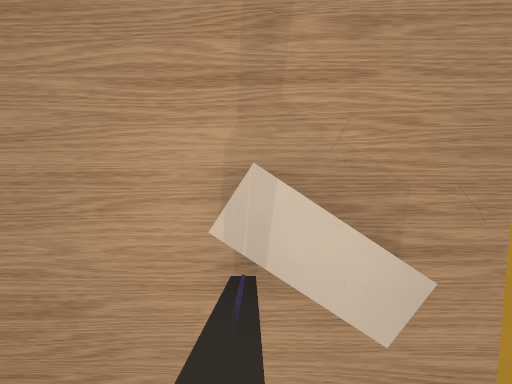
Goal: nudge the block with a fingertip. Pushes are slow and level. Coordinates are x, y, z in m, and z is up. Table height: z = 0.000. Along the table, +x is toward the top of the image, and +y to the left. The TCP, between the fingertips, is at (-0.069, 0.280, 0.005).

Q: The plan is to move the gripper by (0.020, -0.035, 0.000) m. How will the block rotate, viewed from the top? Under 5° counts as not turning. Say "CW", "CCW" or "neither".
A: neither

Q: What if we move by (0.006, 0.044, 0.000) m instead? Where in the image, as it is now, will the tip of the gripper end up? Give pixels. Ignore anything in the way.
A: (168, 274)

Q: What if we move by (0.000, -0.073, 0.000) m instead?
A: (371, 286)

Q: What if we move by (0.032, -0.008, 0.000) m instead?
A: (257, 231)

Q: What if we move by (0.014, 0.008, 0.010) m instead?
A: (226, 269)
